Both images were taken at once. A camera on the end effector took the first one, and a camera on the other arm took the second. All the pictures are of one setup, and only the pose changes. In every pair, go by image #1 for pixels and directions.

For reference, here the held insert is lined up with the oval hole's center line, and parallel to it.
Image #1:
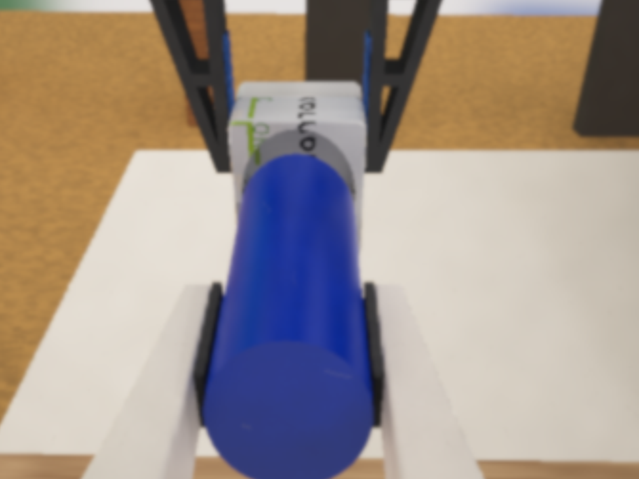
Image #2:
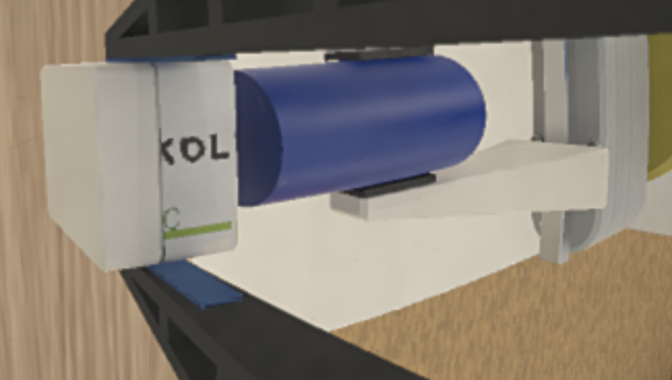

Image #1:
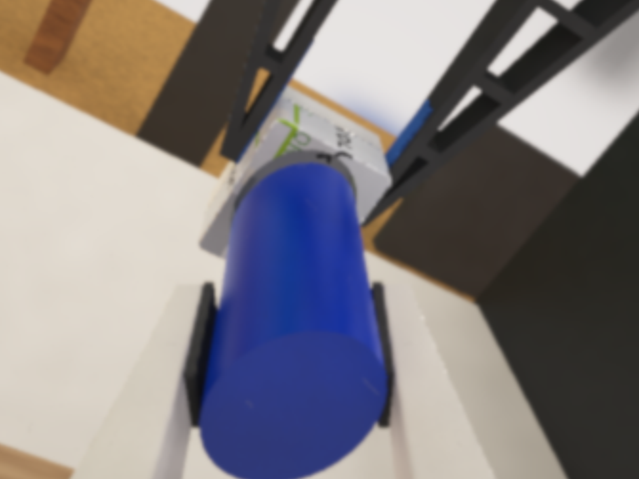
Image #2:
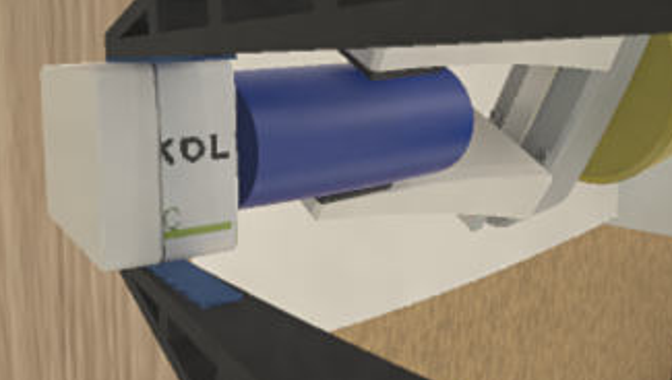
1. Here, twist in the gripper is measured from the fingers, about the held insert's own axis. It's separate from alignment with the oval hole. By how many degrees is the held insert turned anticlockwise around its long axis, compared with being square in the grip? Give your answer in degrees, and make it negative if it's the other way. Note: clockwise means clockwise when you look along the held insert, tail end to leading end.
-31.3
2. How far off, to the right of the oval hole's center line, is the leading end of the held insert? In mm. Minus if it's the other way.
-0.1
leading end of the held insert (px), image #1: (292, 226)

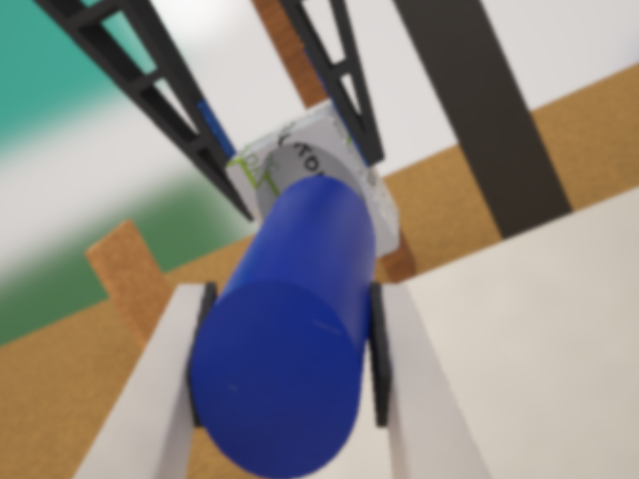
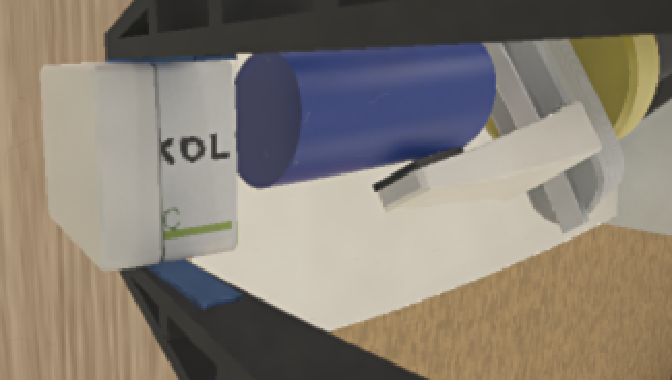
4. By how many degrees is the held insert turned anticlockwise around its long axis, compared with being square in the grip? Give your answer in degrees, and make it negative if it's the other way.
-2.3
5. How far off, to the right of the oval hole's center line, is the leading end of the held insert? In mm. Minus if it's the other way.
4.8
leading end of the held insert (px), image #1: (319, 247)
